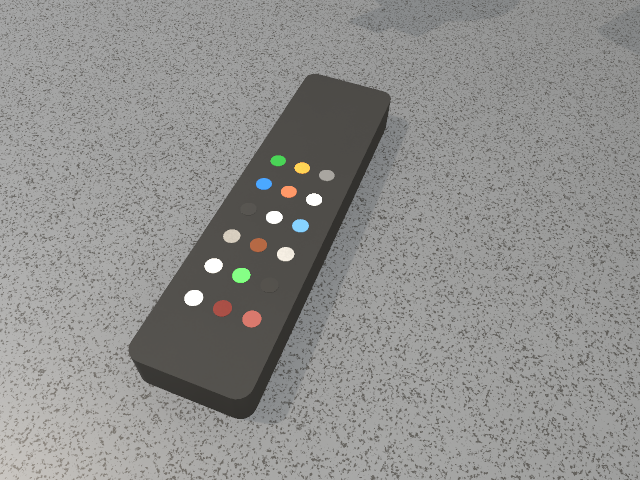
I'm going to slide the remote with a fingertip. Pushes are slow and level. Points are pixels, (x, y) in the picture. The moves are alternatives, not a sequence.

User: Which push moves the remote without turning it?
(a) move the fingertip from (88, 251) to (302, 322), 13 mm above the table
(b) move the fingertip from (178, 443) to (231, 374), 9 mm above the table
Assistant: (b)

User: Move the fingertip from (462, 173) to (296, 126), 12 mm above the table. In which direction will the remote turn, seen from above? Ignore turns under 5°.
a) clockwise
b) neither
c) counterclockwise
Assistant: c

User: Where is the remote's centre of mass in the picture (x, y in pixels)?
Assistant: (285, 212)

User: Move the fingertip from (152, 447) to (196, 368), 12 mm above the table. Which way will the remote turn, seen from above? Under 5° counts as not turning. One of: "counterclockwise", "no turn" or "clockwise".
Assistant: no turn

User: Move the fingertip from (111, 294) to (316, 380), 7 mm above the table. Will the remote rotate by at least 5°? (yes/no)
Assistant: yes

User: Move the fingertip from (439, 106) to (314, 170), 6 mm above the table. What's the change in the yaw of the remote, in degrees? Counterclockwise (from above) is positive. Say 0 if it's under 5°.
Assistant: 13
